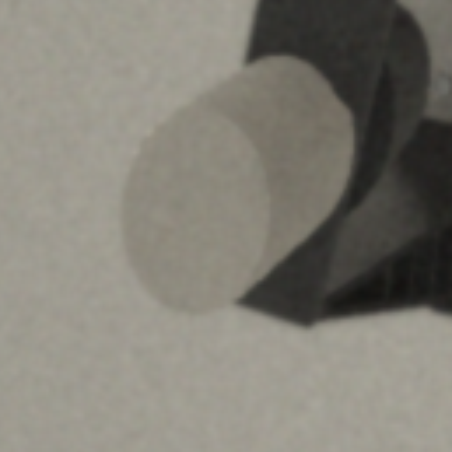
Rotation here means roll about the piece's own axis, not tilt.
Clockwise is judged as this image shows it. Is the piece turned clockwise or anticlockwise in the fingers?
Clockwise

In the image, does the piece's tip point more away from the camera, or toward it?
Toward

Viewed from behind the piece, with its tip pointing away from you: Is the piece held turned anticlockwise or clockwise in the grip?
Anticlockwise
